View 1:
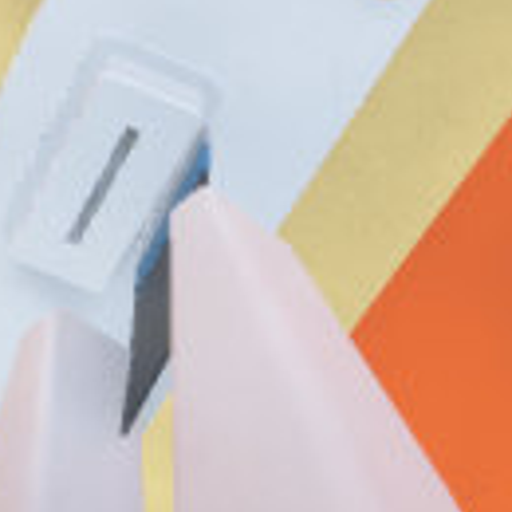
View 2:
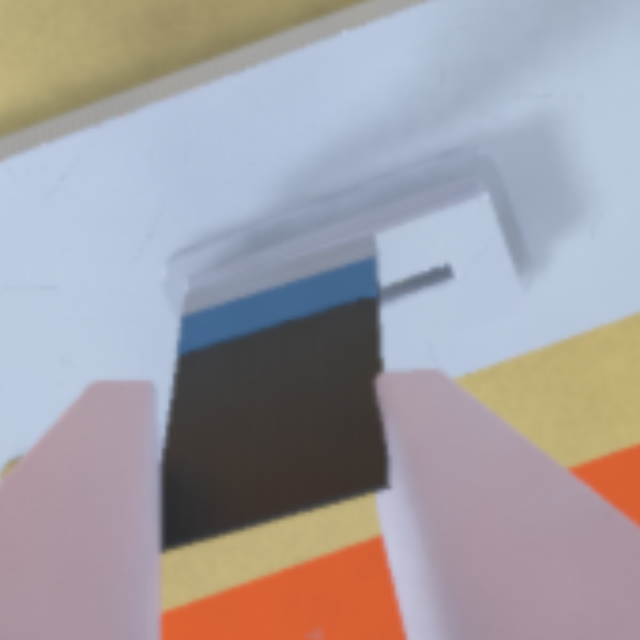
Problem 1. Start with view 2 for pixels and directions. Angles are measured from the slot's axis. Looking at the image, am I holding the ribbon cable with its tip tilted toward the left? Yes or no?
No
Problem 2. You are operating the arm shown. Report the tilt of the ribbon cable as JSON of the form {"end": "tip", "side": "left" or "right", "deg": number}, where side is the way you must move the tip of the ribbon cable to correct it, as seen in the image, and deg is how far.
{"end": "tip", "side": "left", "deg": 8}
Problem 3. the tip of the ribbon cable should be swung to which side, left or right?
left
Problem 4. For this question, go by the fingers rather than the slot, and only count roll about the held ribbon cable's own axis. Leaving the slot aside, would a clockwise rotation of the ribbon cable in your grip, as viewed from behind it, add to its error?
No
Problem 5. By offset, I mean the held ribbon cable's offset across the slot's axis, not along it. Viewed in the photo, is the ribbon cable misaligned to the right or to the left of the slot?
Left
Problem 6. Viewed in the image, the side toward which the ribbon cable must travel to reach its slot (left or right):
Right
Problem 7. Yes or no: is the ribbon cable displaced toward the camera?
Yes
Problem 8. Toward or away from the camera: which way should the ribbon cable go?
Away from the camera
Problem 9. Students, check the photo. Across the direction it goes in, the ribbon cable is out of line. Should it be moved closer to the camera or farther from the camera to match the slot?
Farther
